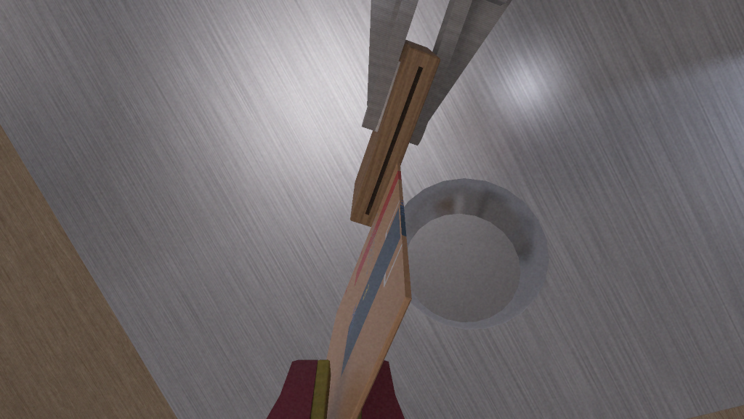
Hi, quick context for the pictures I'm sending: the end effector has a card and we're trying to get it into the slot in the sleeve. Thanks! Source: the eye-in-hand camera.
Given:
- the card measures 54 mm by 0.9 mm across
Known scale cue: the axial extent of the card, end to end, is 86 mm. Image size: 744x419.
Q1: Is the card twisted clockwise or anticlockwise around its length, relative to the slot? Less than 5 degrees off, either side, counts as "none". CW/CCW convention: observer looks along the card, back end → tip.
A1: none
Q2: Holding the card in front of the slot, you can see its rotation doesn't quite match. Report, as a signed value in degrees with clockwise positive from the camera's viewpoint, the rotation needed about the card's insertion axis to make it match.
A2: -2 degrees
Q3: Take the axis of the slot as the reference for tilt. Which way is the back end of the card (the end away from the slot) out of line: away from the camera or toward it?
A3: Toward it
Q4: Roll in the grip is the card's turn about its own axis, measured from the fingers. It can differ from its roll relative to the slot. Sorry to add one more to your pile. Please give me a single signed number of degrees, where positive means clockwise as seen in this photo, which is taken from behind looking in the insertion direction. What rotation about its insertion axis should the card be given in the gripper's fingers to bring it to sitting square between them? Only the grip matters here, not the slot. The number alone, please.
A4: -21
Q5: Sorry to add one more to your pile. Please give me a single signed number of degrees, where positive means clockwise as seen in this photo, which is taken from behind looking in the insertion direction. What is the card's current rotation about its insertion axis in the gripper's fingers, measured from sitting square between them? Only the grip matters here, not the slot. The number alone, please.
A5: 21
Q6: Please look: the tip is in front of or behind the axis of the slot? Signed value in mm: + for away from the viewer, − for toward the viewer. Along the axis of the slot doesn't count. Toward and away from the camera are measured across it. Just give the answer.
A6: 23.9
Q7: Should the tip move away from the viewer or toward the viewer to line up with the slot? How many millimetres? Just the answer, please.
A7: 23.9 mm toward
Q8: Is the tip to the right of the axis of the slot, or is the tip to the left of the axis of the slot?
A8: left
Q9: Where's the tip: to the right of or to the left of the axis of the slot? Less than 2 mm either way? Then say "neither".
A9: left
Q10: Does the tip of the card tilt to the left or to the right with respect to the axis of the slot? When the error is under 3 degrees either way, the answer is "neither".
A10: neither
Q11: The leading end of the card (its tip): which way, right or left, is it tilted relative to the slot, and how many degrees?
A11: Right, 2°
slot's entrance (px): (392, 145)
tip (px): (366, 241)
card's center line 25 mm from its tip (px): (362, 275)
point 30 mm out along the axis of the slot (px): (395, 173)
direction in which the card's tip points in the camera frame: [0.03, -0.30, 0.96]
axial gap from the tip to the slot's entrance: 25.0 mm
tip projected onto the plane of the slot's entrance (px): (368, 210)
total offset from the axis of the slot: 25.5 mm
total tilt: 6 degrees
